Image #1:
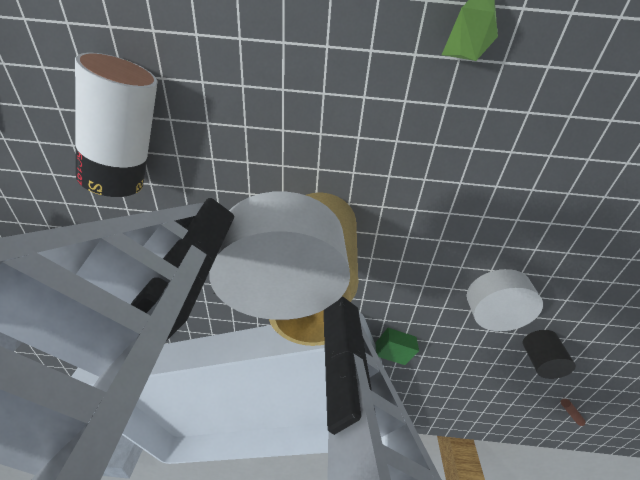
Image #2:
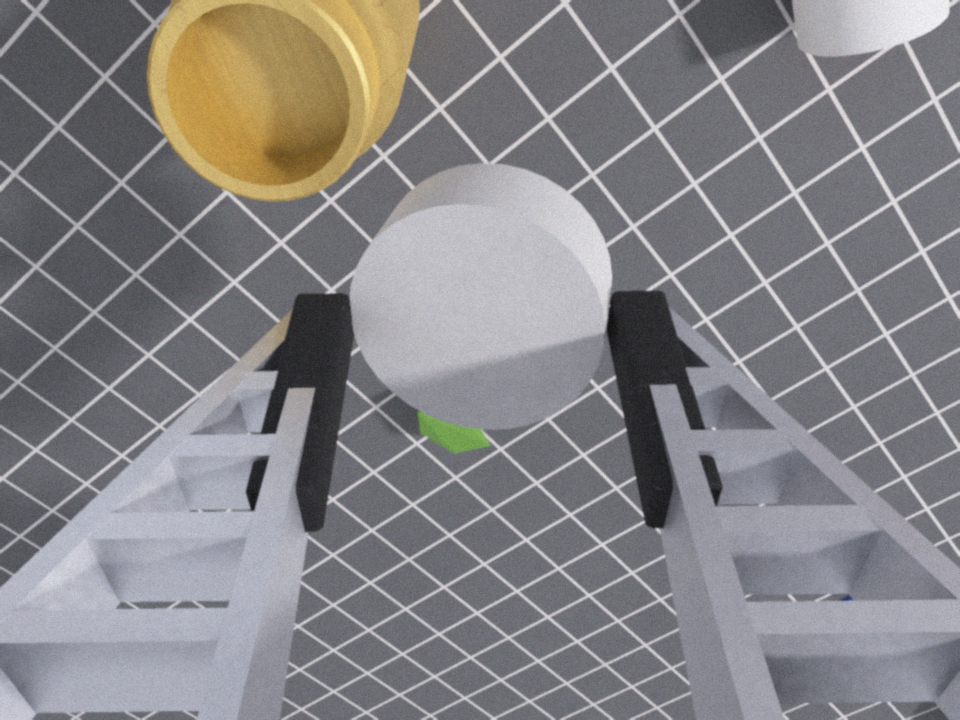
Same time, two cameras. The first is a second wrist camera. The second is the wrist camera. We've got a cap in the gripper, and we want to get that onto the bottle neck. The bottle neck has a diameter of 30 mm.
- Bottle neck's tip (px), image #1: [308, 321]
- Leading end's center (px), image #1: [282, 240]
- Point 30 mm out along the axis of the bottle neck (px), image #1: [298, 402]
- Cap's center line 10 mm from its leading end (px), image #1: [281, 267]
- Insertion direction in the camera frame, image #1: [0.07, -0.59, 0.80]
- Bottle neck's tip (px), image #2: [258, 100]
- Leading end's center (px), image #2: [493, 275]
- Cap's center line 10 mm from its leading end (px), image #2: [480, 309]
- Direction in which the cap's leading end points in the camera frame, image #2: [0.19, -0.54, 0.82]
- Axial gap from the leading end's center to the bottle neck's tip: 4.9 mm
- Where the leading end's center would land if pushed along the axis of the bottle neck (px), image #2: [492, 260]
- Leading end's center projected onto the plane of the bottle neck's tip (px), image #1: [284, 230]

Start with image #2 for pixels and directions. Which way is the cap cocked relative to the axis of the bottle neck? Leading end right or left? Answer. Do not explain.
Right

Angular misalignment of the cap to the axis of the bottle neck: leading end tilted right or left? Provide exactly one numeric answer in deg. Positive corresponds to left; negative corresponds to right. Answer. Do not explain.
-11

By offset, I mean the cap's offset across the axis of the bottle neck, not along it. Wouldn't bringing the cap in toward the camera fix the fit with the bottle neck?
Yes

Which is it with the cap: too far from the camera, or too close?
Too far from the camera, 14.7 mm.

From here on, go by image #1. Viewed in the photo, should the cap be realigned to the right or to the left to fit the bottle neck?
Right
